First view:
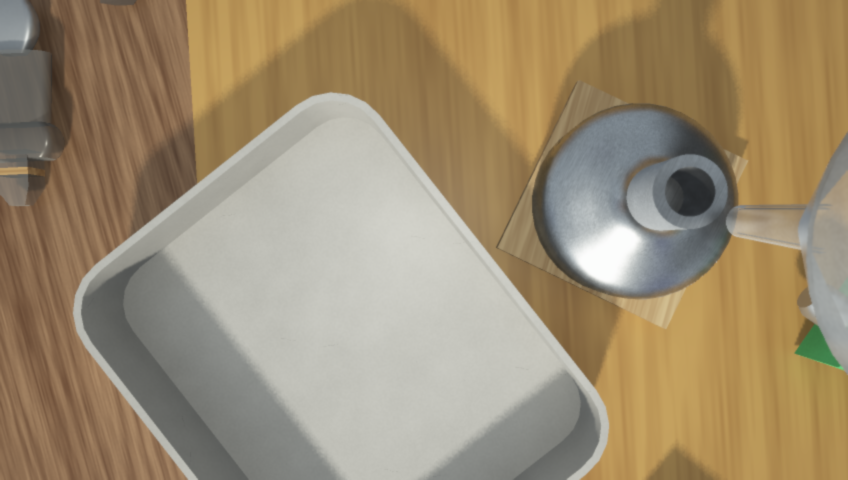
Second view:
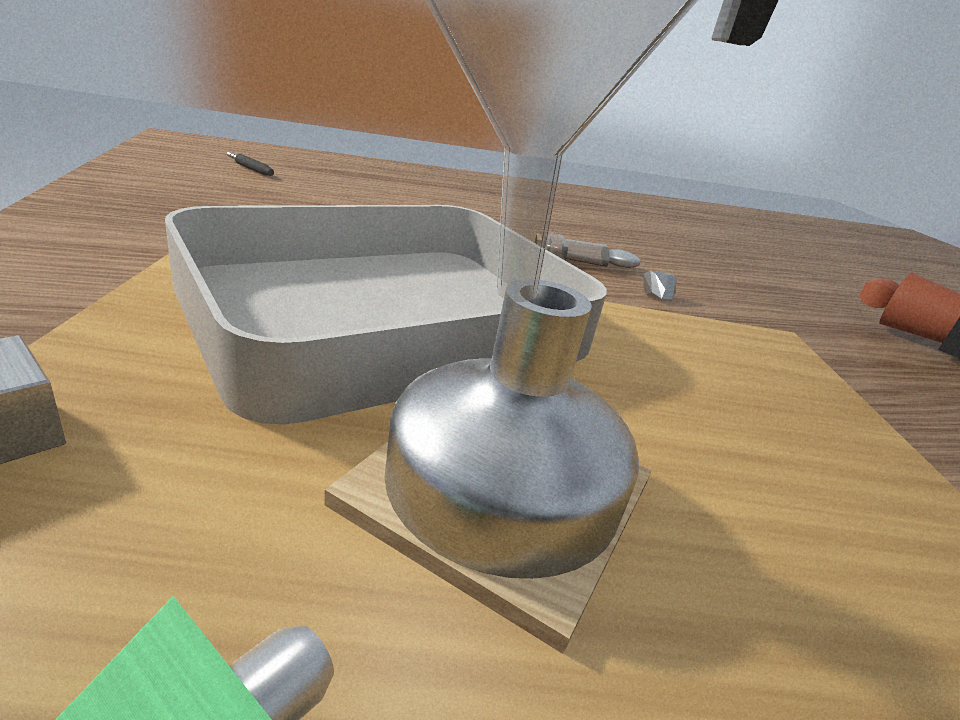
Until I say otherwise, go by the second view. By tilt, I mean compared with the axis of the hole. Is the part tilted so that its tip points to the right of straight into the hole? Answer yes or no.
yes
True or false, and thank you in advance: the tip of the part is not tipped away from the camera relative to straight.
False
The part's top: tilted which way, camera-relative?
Toward the camera.
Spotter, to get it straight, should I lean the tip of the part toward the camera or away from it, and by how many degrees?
Toward the camera, 5°
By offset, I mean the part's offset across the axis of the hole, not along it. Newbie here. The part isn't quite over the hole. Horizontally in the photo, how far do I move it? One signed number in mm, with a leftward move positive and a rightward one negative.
-6.9 mm
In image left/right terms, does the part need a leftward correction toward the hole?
No
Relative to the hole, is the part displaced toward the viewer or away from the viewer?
Toward the viewer
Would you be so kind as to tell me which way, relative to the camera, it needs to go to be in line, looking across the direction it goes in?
Away from the camera
